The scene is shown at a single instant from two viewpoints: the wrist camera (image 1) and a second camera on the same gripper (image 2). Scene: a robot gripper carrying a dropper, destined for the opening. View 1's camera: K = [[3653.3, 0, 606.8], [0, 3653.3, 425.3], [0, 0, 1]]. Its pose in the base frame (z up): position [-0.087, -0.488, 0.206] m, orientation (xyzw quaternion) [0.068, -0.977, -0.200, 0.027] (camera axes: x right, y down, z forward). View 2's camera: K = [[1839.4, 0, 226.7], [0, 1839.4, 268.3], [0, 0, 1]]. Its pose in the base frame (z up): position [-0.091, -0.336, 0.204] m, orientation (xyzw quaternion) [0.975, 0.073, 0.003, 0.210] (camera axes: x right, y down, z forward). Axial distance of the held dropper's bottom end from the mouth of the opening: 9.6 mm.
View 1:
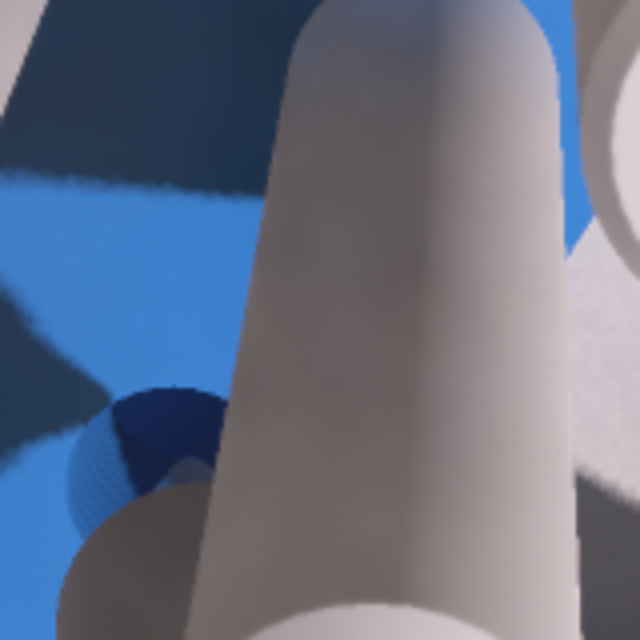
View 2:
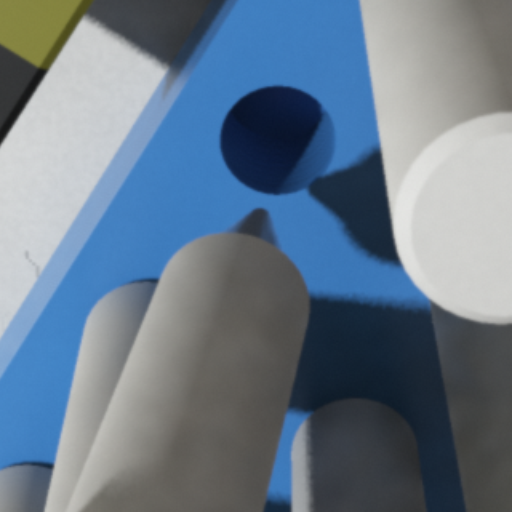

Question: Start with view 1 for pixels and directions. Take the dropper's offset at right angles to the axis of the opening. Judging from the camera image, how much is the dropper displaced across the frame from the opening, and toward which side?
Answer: 0.6 mm toward the right

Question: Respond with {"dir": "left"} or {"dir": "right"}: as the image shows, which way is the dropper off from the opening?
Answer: {"dir": "right"}

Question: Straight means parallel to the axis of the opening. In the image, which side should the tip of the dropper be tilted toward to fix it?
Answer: Right

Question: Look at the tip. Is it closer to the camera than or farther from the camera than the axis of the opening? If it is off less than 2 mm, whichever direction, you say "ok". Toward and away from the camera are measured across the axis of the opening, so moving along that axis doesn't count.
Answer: Closer

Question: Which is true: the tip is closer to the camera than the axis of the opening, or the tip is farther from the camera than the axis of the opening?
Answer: Closer

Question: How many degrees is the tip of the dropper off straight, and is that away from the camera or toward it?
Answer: 4°, away from the camera

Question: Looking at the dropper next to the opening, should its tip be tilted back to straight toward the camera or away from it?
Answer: Its tip should be tilted back toward the camera.
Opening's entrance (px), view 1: (176, 489)
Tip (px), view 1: (190, 479)
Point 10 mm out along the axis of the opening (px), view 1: (160, 566)
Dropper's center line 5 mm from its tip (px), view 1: (194, 514)
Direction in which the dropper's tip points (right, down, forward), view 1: [-0.15, -0.35, 0.92]
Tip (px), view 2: (260, 218)
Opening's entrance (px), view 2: (277, 141)
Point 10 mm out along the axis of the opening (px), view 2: (277, 175)
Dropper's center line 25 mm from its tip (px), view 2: (223, 333)
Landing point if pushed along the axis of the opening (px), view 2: (260, 183)
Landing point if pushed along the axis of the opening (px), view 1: (204, 407)

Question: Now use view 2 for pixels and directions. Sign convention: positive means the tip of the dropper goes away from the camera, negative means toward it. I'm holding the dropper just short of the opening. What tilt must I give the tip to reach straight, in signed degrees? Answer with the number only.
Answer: 2

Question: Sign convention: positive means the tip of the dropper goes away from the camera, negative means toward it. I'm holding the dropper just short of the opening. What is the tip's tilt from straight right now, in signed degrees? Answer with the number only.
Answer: -2
